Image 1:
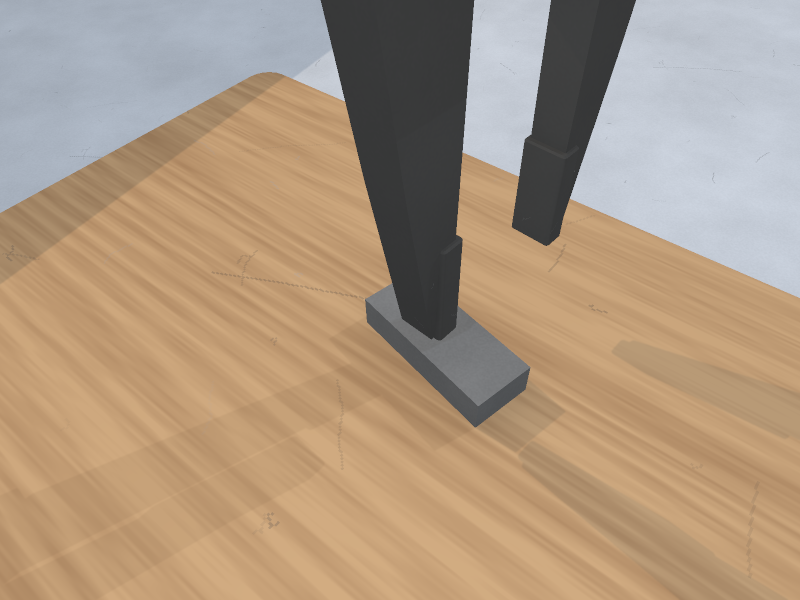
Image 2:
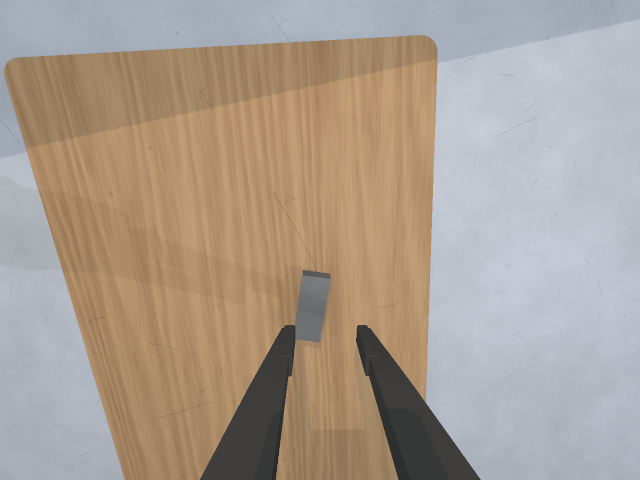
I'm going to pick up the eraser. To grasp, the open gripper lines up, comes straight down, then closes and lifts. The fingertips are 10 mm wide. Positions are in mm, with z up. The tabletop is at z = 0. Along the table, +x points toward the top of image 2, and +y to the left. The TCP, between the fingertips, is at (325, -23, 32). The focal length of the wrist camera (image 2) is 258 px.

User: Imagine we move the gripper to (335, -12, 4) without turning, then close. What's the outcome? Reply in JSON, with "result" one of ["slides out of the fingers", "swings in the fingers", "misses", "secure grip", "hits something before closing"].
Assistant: {"result": "secure grip"}

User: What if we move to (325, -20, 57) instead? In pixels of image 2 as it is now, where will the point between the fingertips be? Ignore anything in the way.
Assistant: (322, 358)

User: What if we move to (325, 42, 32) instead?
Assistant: (225, 335)
